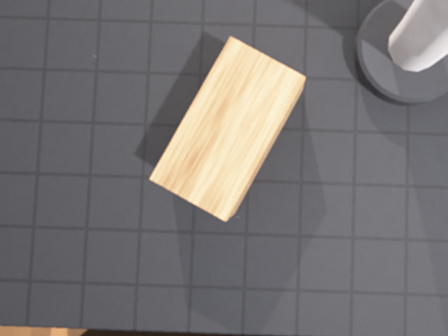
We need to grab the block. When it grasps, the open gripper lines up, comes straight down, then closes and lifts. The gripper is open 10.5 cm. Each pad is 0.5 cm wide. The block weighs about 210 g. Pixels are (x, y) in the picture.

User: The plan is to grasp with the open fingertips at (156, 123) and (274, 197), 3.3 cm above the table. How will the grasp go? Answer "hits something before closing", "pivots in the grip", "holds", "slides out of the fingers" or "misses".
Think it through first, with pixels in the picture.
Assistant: Way in: clear.
The fingers overlap it by 1.6 cm from their tips.
Width at the pads: 6.1 cm
Once gripped, the pads press on it head-on.
Weight: about 210 g
Center of mass: (232, 131), 2.6 cm horizontally from the middle of where it's gripped
The pads can hold that.
Answer: holds
